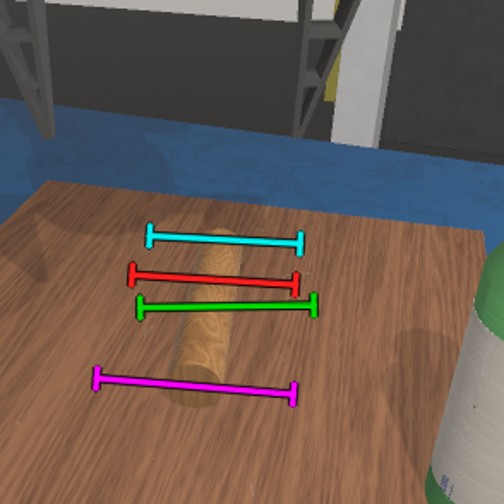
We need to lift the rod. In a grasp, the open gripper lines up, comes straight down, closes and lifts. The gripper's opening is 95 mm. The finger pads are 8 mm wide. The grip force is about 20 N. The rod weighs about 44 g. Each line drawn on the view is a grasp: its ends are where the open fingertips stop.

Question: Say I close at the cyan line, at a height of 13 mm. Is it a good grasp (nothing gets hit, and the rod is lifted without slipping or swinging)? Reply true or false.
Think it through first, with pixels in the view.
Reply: Open fingertips: (149, 235) and (300, 243)
Way in: clear.
Between the pads: nothing. They close 7 mm to the side of it.
Answer: false
